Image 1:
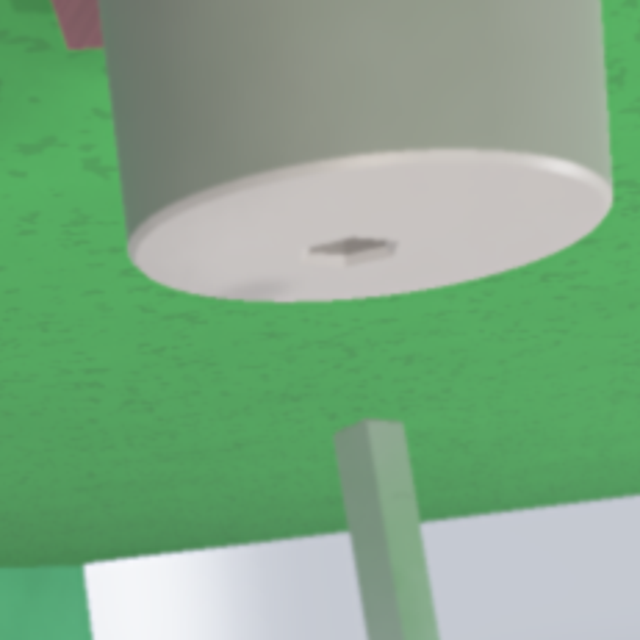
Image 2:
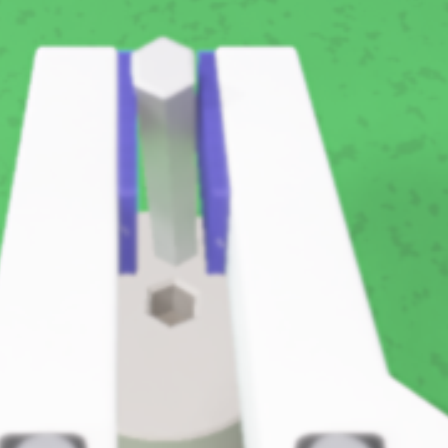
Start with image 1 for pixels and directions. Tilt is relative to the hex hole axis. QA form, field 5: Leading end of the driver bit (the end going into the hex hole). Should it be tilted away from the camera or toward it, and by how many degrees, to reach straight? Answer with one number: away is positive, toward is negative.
-16°

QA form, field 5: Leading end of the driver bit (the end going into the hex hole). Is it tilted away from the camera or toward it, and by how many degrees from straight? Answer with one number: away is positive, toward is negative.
16°

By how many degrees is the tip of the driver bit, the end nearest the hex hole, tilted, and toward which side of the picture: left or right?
4° to the left

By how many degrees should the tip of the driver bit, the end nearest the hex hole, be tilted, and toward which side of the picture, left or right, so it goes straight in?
4° to the right

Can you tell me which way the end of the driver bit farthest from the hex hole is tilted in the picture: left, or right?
Right

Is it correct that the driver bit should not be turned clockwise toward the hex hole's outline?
No

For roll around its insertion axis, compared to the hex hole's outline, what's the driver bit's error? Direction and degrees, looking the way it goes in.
Counterclockwise 5°

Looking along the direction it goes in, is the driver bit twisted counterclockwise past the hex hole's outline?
Yes.
